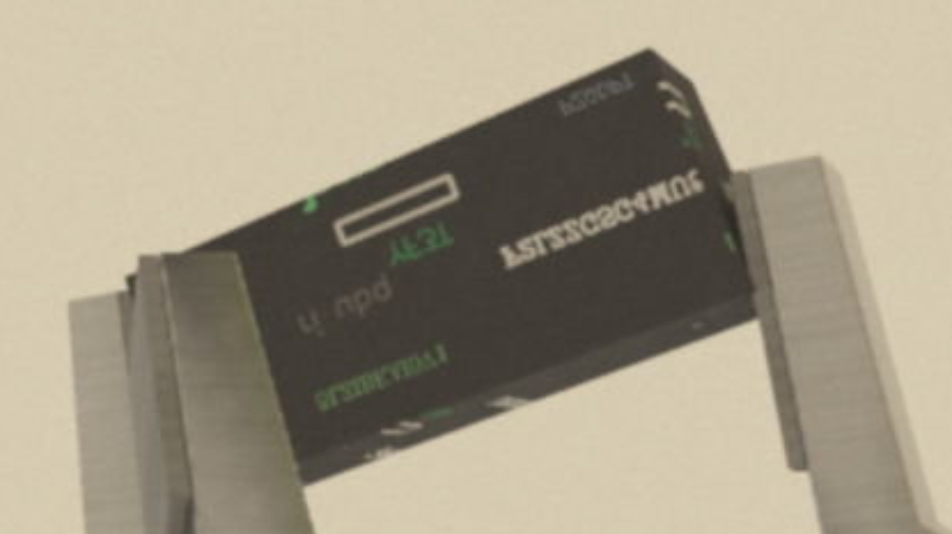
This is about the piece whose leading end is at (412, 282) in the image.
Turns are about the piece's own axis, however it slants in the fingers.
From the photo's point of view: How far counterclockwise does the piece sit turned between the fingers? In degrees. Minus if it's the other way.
12

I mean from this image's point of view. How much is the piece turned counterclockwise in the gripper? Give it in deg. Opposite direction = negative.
12

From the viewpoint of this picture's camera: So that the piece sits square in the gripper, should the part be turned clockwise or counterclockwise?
Clockwise
